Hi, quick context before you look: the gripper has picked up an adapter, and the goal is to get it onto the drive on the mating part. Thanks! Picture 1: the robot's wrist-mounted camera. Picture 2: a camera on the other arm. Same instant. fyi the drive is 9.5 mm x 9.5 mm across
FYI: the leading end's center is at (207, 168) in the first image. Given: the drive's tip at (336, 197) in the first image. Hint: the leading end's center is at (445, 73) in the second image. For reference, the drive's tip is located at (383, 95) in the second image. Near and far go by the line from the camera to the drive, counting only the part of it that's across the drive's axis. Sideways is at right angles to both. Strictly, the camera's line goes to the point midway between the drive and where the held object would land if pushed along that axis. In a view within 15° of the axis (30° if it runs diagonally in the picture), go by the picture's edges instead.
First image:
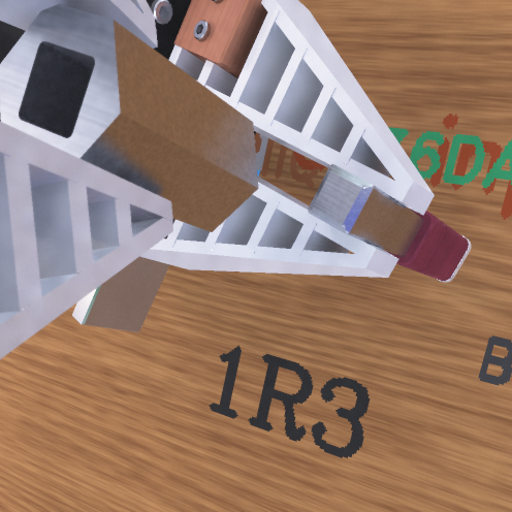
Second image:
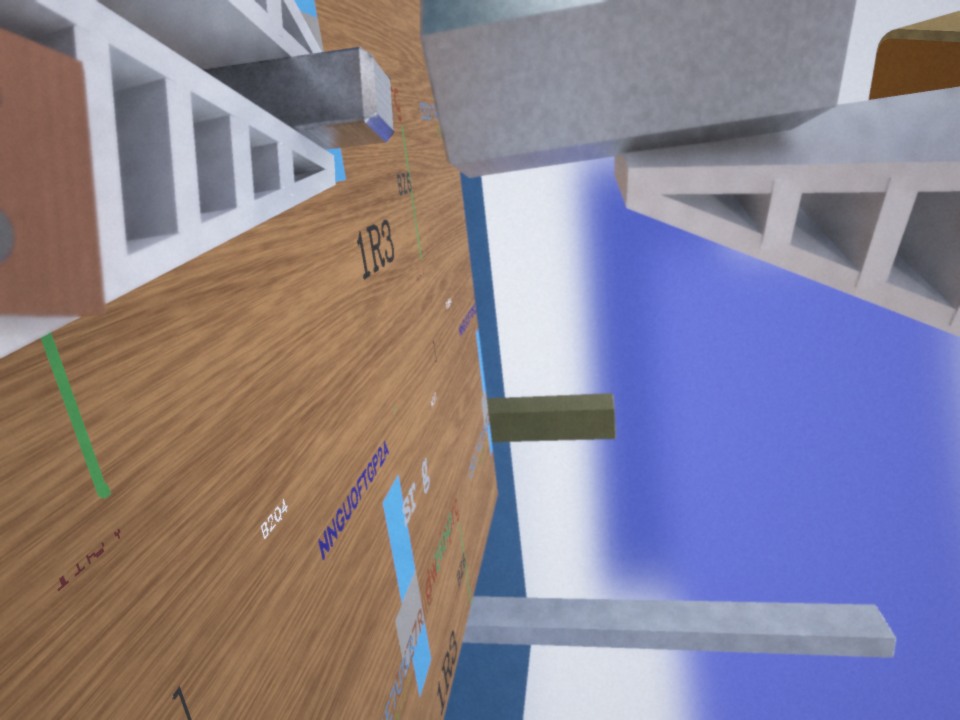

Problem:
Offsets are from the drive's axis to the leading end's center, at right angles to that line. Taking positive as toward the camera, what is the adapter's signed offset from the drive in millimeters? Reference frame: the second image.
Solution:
+19 mm
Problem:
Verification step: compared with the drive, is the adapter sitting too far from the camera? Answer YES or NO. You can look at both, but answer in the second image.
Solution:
NO
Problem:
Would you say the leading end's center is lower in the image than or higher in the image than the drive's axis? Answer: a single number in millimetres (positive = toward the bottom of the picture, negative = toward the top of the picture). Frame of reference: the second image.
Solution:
-1
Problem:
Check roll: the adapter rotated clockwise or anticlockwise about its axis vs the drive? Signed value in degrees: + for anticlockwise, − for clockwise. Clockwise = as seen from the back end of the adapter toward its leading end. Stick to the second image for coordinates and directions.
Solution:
7.1
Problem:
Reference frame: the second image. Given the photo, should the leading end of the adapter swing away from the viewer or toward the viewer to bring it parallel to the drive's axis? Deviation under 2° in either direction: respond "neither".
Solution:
neither
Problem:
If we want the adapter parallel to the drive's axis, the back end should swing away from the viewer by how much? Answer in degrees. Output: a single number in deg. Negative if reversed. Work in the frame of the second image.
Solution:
-1.4
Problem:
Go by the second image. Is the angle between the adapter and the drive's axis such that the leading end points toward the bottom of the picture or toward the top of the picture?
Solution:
Down
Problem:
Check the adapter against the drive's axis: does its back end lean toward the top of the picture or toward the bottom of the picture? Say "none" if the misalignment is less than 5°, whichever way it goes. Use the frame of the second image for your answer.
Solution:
none
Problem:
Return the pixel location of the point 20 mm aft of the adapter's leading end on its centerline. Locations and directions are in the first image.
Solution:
(130, 128)
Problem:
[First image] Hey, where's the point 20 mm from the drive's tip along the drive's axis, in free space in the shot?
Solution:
(283, 168)
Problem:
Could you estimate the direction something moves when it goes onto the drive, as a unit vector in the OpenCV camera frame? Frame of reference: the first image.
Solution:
[0.45, -0.04, 0.89]
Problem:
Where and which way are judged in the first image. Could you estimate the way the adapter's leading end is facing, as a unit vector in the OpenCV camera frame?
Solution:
[0.42, -0.01, 0.91]
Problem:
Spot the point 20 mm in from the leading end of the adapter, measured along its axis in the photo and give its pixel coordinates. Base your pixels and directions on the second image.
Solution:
(651, 37)
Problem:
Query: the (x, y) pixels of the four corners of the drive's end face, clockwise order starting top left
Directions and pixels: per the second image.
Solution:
(371, 52), (390, 77), (394, 135), (376, 116)
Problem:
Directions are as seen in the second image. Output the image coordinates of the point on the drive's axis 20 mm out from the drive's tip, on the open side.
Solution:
(534, 76)
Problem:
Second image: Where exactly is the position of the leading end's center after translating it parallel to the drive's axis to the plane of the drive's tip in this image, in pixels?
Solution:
(331, 89)
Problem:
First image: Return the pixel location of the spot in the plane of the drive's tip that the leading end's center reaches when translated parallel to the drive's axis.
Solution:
(244, 185)
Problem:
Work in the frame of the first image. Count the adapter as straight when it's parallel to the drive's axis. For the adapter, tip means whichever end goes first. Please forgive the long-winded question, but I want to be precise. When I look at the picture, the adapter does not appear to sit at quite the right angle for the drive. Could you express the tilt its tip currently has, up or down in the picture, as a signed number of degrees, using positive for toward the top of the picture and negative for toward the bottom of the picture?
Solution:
-2.5°
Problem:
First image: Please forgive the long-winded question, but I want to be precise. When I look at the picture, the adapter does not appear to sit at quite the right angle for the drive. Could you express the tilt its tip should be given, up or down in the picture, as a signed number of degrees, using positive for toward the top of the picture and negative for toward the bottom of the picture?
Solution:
+2.5°
